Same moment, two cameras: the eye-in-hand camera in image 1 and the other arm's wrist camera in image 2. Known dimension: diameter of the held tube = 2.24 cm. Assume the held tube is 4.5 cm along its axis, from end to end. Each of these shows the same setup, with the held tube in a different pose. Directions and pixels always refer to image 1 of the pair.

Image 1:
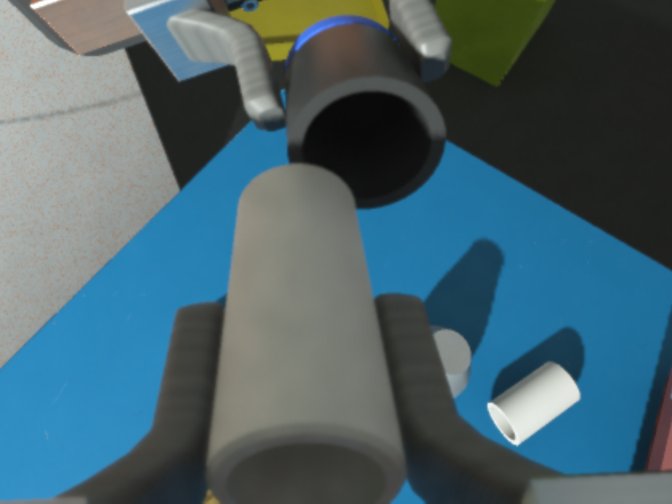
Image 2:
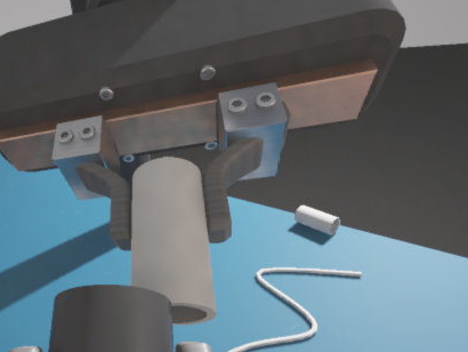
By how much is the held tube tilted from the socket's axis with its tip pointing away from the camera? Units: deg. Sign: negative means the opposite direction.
0

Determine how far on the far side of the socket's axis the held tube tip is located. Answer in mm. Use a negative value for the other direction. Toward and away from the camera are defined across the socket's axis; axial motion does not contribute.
11.7

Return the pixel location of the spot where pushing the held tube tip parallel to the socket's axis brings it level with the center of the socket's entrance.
(296, 210)

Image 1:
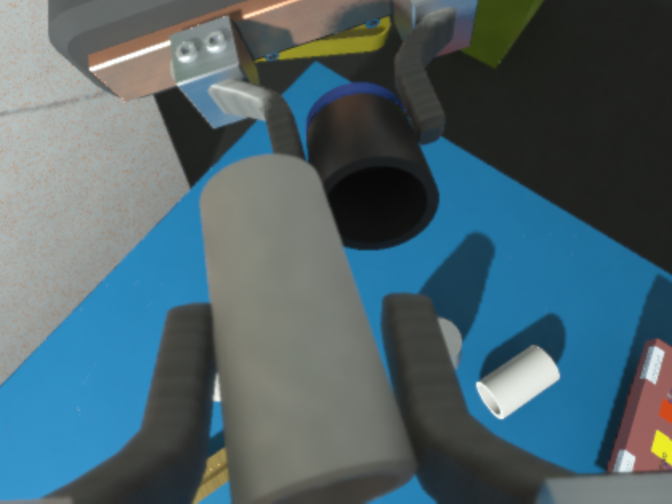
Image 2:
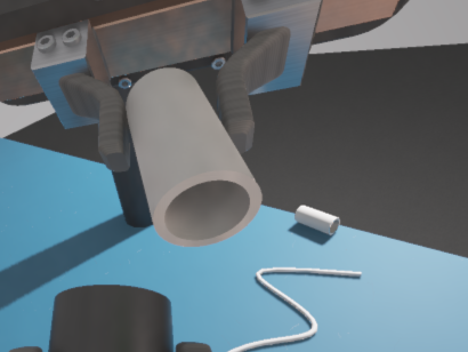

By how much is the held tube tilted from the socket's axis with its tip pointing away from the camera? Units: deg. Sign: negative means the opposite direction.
-12

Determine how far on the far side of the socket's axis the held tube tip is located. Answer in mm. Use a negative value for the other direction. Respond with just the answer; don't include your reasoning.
-18.5

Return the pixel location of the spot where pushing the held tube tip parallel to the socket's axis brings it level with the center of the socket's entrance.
(262, 153)

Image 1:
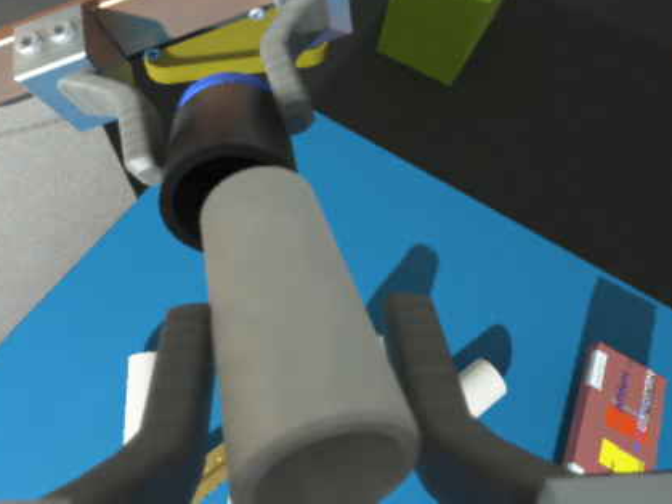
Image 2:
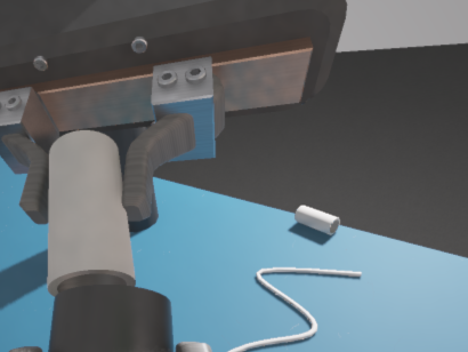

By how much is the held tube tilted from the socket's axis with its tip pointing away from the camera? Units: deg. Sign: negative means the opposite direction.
0

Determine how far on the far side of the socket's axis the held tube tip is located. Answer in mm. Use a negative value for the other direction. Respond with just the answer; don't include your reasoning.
-0.4

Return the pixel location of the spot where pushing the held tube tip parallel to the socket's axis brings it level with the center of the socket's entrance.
(258, 200)

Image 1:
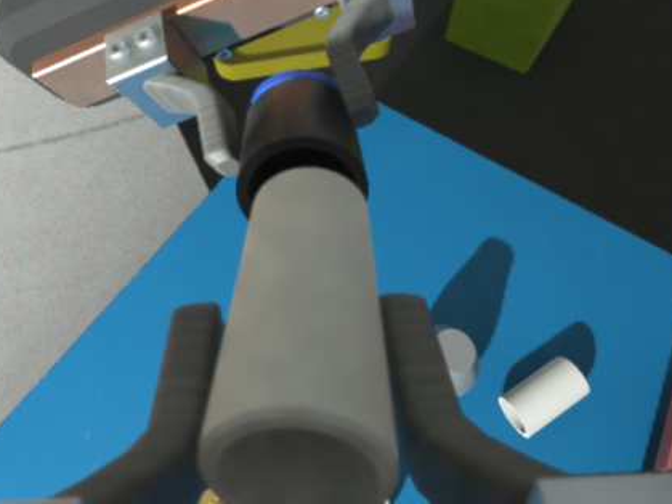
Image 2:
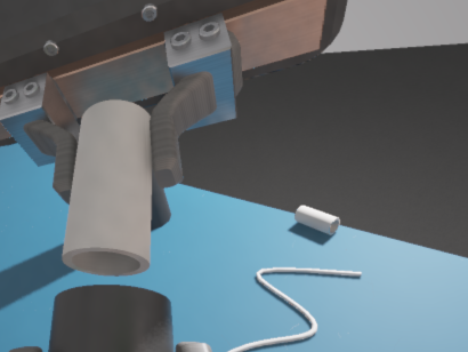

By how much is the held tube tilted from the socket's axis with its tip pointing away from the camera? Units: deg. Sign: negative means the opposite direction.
4

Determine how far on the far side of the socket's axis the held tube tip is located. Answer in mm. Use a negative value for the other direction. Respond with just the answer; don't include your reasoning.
-2.1

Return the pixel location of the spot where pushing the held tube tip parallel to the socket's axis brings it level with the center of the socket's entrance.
(308, 184)

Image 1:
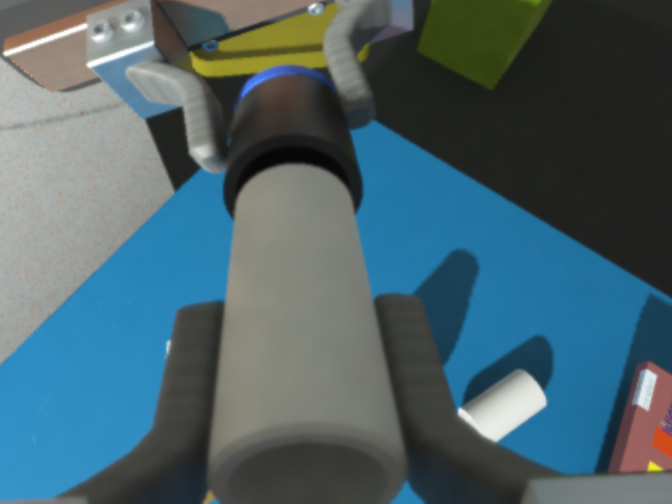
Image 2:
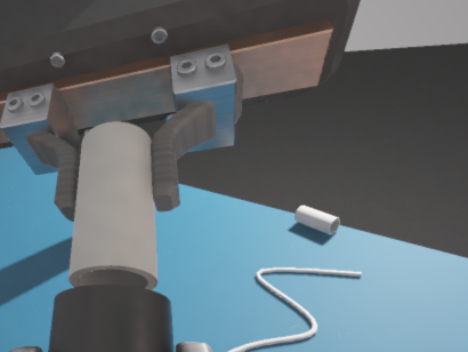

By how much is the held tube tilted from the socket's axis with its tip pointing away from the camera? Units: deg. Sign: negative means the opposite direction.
0

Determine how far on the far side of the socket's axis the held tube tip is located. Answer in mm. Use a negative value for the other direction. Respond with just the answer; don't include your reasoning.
0.0

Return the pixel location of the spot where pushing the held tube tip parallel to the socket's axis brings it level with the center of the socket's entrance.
(293, 194)

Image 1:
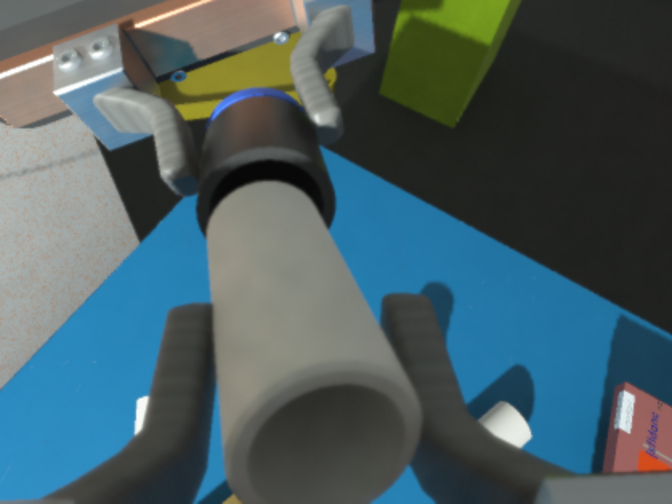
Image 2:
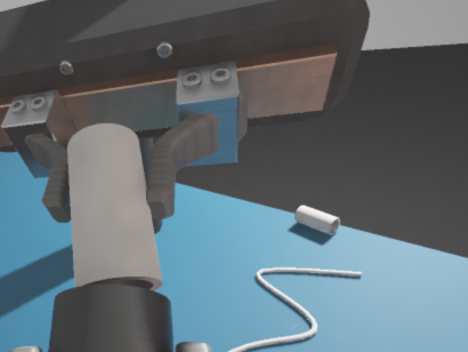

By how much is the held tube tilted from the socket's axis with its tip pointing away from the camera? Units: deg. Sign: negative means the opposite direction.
7

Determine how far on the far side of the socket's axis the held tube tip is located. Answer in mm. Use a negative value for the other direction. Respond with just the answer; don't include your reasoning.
2.5

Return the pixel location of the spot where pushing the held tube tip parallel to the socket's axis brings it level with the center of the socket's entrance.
(263, 220)
